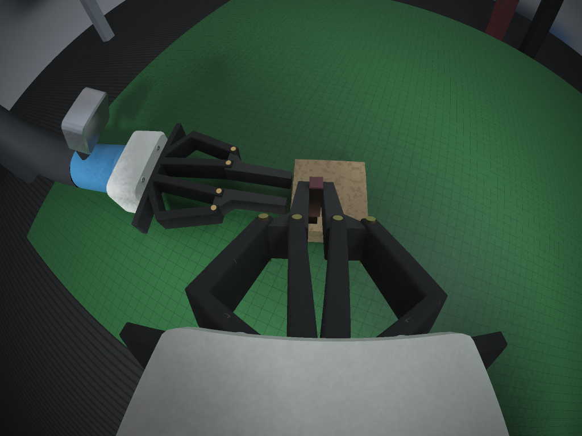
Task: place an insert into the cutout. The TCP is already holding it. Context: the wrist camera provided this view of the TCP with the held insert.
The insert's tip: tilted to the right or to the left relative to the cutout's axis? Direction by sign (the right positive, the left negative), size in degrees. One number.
-1
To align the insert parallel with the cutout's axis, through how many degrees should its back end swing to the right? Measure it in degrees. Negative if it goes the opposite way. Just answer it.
-1
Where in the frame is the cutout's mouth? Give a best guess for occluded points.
(311, 218)
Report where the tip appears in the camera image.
(314, 211)
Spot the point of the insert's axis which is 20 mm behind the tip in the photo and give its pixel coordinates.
(315, 200)
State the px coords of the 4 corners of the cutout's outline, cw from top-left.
(306, 213), (317, 213), (317, 224), (306, 223)
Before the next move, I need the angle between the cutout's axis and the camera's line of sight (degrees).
23
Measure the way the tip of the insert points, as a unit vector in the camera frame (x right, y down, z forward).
[0.06, 0.37, 0.93]
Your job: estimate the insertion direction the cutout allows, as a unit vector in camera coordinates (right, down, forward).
[0.08, 0.39, 0.92]
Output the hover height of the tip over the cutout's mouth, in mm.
8
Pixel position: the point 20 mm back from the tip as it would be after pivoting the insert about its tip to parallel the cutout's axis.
(314, 199)
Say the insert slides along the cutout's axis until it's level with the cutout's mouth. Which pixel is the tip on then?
(314, 216)
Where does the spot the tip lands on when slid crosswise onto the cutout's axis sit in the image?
(311, 214)
